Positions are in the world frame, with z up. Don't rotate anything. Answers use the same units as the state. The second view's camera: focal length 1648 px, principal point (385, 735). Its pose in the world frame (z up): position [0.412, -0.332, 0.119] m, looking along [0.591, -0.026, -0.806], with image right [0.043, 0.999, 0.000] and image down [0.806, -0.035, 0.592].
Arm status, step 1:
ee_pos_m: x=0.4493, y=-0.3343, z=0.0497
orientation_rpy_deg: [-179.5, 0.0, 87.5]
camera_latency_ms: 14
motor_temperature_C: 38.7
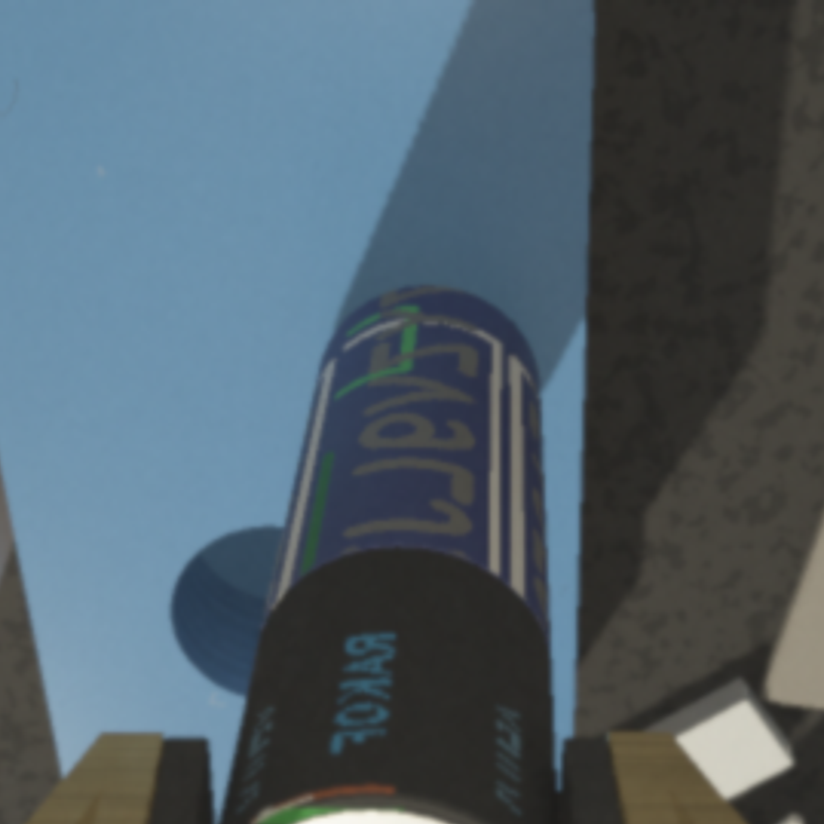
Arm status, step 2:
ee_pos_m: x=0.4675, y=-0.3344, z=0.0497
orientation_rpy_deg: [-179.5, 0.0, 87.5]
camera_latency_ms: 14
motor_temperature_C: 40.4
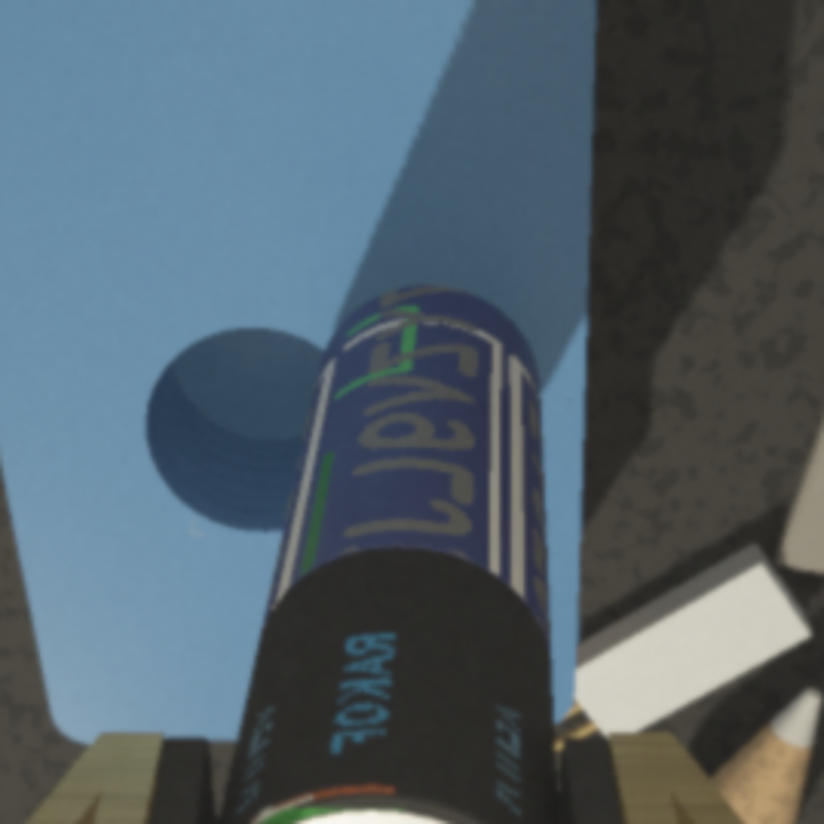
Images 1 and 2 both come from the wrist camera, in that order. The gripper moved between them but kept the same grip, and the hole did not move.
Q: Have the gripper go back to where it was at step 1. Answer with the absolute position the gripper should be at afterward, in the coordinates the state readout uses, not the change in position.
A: x=0.4493, y=-0.3343, z=0.0497
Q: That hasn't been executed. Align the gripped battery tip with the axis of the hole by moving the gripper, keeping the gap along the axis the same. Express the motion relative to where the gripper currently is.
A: x=0.0042, y=-0.0145, z=0.0000
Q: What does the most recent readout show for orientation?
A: [-179.5, 0.0, 87.5]
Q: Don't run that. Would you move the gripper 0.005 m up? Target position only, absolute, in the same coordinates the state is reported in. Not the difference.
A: x=0.4675, y=-0.3344, z=0.0547
